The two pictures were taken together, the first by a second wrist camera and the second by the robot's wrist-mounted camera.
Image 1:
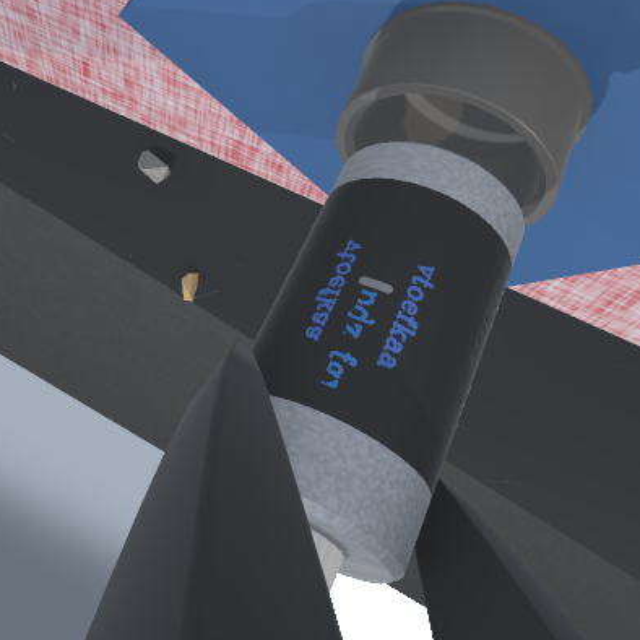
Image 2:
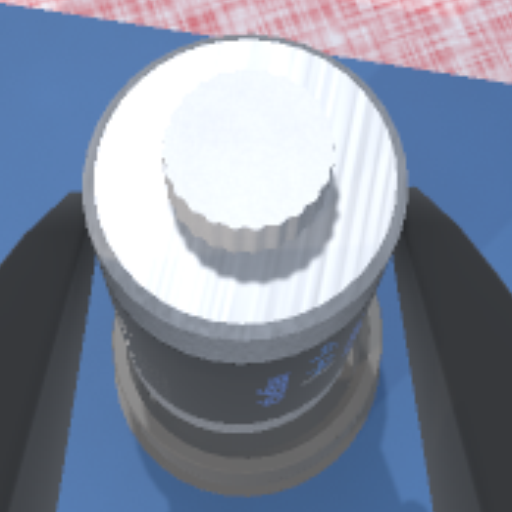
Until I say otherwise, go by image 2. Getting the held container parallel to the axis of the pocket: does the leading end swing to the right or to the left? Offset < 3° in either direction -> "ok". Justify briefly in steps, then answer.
Leading end at (241, 317)
50 mm back along its center line: (244, 255)
If it were straight, that would be at (240, 255)
The difference has a component of 4.0 px to the right
At about 5.32 px/mm, that's 4.0 / 5.32 = 0.8 mm
Its tail end leans asin(0.8 / 50) = 1° that way, so its leading end points to the left
Final answer: ok

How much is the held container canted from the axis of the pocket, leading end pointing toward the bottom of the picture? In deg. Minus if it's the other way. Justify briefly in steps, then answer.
Leading end at (241, 317)
50 mm back along its center line: (244, 255)
If it were straight, that would be at (240, 255)
The difference has a component of 0.4 px toward the top of the picture
At about 5.15 px/mm, that's 0.4 / 5.15 = 0.1 mm
Its tail end leans asin(0.1 / 50) = 0° that way
Final answer: 0
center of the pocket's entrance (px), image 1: (439, 166)
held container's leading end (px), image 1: (430, 201)
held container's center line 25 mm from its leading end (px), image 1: (399, 274)
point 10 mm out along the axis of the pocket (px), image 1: (428, 193)
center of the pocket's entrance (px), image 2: (249, 331)
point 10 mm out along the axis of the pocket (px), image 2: (249, 321)
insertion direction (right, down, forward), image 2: [-0.09, 0.44, 0.89]
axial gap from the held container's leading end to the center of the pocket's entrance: 11.1 mm
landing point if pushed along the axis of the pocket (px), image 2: (241, 328)
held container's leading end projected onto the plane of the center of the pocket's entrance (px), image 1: (443, 170)
